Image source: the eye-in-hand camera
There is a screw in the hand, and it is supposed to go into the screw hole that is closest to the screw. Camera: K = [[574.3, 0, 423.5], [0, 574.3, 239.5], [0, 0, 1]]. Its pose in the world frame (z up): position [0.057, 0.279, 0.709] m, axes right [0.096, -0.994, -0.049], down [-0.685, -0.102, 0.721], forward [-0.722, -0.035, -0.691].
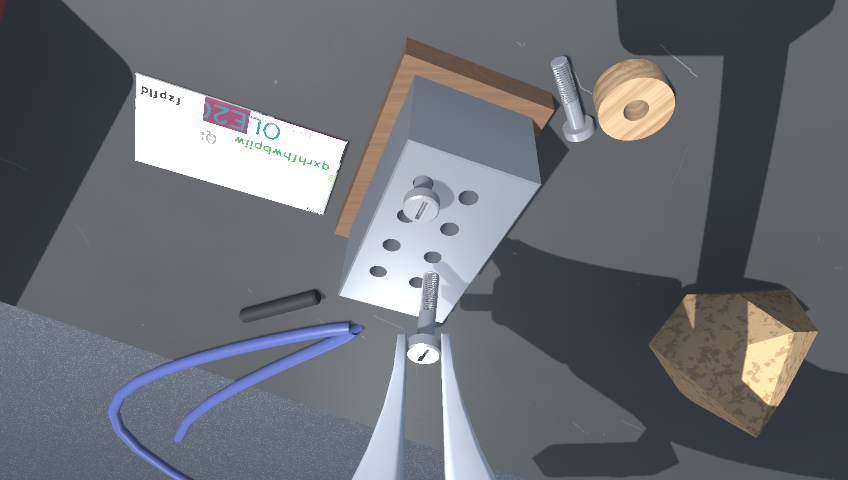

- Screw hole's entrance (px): [432, 257]
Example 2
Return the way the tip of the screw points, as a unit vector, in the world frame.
[0.01, -0.04, -1.00]
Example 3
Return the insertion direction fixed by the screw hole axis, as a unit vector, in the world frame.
[0.00, 0.00, -1.00]
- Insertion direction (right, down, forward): [0.05, -0.72, 0.69]
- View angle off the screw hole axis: 48°
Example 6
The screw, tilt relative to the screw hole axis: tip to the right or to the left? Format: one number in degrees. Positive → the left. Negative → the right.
-2
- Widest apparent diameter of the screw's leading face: 16 px
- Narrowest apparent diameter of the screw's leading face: 10 px
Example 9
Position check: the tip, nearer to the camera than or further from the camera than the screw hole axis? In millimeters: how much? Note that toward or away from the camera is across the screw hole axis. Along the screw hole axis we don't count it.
Further, 0.5 mm
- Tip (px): [431, 276]
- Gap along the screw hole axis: 7.2 mm
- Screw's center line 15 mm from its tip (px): [427, 317]
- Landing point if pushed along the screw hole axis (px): [432, 258]
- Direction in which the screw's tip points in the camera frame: [0.09, -0.72, 0.69]
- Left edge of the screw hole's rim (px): [423, 256]
